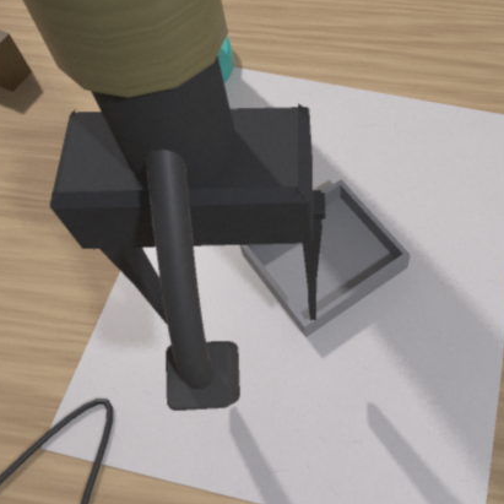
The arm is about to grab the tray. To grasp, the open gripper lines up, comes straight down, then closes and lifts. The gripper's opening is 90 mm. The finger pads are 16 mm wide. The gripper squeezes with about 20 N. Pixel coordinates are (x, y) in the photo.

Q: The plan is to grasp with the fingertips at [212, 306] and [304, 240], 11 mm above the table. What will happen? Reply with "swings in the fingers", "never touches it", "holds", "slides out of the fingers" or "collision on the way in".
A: holds
